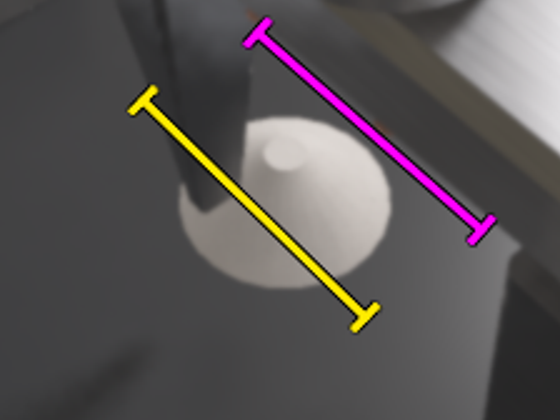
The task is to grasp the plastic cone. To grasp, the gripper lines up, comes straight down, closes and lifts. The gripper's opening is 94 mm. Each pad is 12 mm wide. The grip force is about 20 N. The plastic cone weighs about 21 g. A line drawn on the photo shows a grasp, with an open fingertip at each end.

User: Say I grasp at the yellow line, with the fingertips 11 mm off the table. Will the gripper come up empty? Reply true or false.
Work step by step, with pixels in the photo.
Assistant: Open fingertips: (142, 100) and (365, 317)
Way in: clear.
The fingers overlap it by 8 mm from their tips.
They meet a corner or a slope.
That's too steep for friction to hold.
Answer: true
